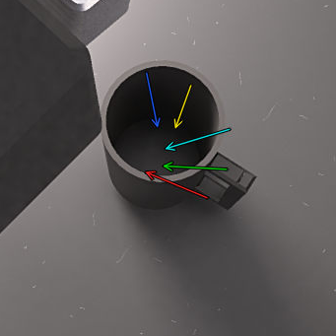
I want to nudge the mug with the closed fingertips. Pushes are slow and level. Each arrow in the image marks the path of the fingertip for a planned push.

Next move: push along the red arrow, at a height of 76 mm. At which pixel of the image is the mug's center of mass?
[166, 151]

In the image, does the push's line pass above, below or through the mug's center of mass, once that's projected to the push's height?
Below it

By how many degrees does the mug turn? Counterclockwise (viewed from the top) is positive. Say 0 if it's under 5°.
-32
